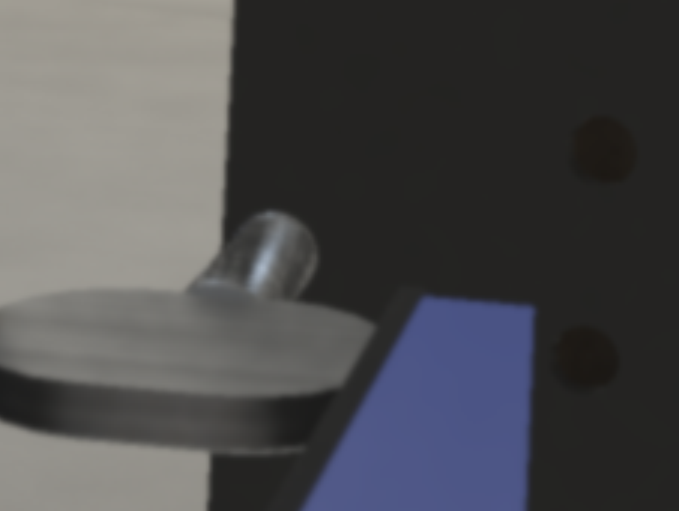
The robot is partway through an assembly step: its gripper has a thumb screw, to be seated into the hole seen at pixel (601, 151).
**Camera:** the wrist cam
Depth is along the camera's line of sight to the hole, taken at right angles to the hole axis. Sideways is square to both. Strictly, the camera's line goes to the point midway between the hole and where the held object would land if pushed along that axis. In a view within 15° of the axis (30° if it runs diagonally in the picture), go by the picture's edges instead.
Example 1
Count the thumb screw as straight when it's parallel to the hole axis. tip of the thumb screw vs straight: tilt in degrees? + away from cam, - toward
+2°
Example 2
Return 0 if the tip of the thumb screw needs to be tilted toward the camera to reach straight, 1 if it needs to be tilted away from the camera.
0
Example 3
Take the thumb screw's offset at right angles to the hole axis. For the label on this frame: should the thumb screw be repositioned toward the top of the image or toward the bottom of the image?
Bottom
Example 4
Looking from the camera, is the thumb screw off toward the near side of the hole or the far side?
Far side
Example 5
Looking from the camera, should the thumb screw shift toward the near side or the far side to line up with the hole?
Near side
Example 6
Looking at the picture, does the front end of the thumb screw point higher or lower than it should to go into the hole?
higher
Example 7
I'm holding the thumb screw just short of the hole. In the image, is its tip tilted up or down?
Up
